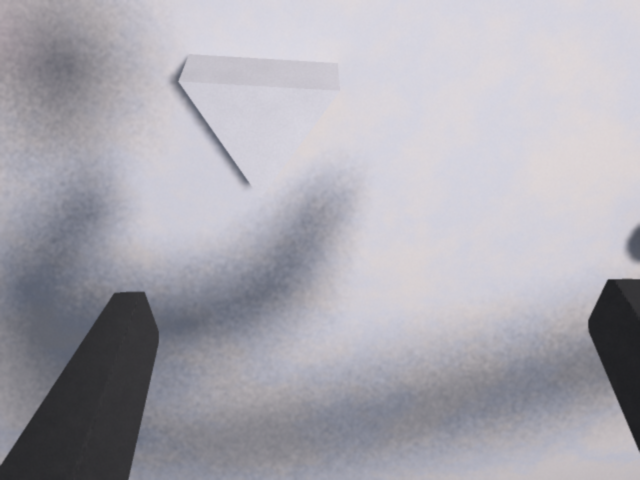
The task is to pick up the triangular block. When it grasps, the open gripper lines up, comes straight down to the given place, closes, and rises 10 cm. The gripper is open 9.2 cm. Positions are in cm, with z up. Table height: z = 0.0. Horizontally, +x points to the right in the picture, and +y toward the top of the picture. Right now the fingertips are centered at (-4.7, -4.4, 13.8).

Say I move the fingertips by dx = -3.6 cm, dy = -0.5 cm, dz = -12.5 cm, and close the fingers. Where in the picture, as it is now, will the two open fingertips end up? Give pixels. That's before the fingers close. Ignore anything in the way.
(130, 69) and (371, 62)

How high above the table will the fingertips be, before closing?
1.3 cm

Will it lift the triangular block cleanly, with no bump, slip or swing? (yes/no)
yes

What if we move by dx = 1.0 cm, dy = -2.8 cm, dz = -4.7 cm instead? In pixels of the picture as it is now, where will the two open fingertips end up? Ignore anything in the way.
(238, 252) and (539, 244)

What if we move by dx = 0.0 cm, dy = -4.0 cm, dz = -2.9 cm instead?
(201, 323) and (512, 315)

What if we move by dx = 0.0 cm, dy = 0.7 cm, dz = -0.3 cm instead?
(148, 279) and (603, 267)
